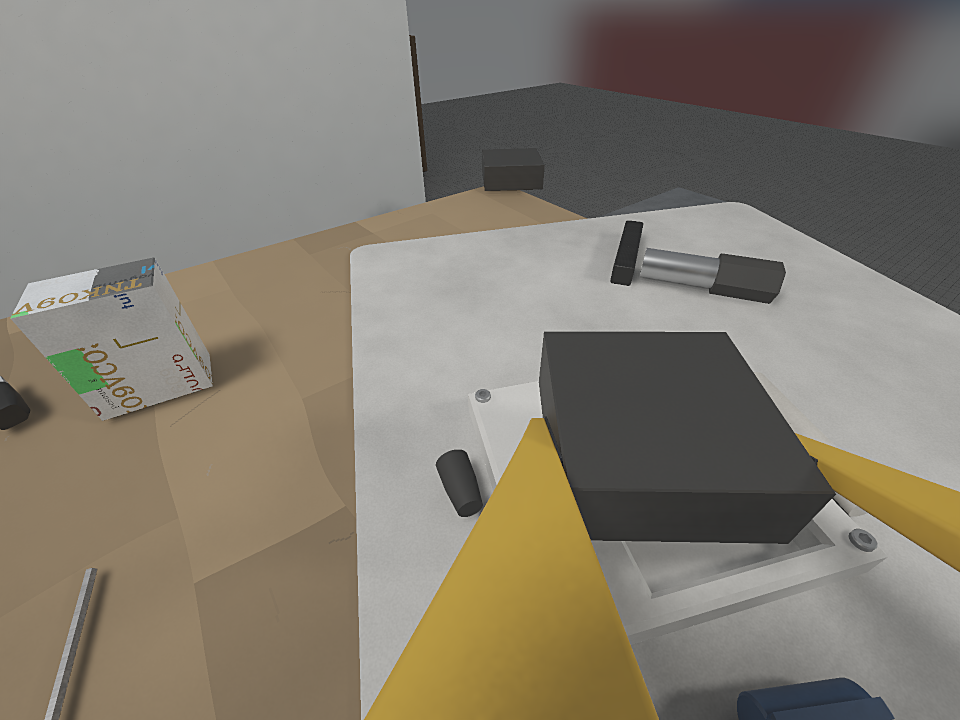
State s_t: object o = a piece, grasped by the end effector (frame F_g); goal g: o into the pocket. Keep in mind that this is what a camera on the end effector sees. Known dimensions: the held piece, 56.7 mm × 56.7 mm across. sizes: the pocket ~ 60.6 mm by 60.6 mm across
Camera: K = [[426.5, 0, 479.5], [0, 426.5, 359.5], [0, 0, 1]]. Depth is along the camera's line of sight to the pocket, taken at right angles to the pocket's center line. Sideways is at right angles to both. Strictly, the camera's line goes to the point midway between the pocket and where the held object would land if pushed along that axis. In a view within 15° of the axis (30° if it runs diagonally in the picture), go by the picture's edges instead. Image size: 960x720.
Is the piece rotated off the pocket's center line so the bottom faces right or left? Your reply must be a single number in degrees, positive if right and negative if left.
0
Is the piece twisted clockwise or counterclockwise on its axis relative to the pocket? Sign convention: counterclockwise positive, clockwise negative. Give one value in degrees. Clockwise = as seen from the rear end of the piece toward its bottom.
-15
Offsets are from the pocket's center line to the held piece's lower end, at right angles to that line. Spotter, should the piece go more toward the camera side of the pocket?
No
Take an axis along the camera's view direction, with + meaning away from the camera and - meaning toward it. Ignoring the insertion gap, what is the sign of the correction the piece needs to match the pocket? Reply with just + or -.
+
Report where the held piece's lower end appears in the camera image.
[641, 449]
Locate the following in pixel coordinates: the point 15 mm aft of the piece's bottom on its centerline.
[653, 416]
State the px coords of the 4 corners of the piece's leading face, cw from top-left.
[538, 383], [702, 384], [787, 544], [556, 540]
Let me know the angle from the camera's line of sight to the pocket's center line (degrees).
40
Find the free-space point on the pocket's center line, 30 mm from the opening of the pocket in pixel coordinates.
[712, 426]
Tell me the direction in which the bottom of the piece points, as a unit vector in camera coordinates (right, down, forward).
[0.02, 0.76, 0.65]
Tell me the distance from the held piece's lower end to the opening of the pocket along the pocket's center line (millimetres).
29.7
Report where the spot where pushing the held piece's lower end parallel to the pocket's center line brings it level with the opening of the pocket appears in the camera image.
[621, 503]
